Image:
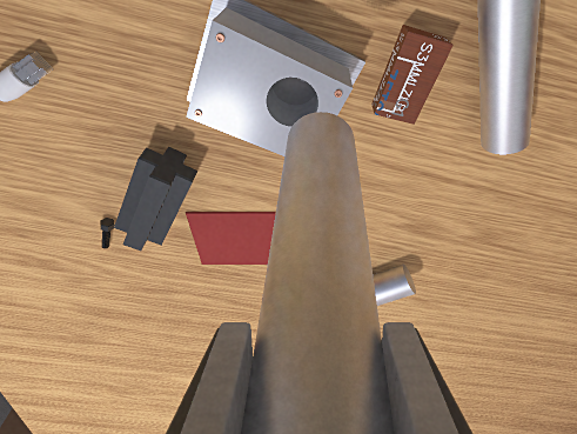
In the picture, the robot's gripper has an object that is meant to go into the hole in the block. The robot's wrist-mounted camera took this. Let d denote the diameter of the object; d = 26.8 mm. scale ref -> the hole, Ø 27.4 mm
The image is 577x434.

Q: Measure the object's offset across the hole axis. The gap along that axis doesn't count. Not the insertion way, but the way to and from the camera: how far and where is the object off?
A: 6.5 mm too close to the camera
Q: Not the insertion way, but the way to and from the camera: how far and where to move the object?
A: 6.5 mm farther from the camera
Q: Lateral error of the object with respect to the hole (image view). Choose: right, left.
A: Right
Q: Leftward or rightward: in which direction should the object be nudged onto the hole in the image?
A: Leftward
